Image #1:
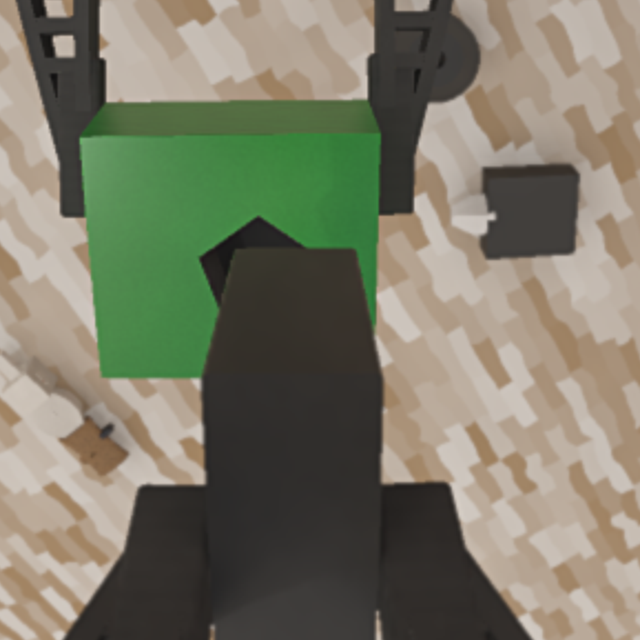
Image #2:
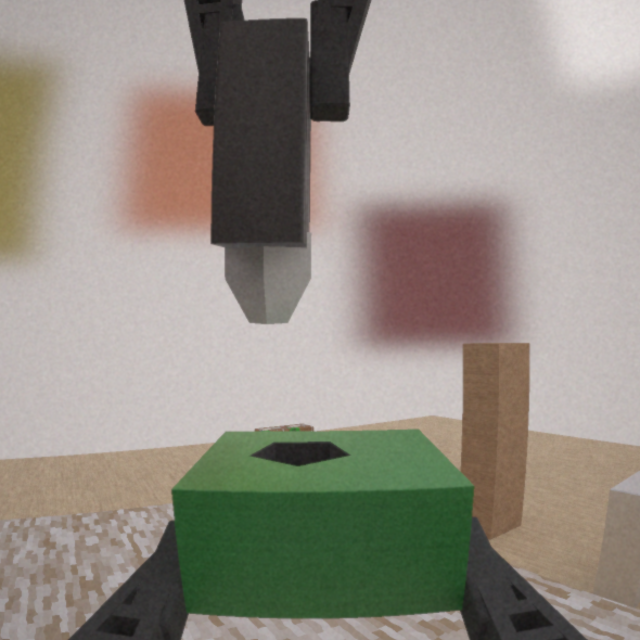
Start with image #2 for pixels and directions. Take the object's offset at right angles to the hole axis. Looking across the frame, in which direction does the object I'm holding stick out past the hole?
To the left.
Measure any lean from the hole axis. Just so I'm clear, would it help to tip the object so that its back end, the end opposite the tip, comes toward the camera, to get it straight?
No
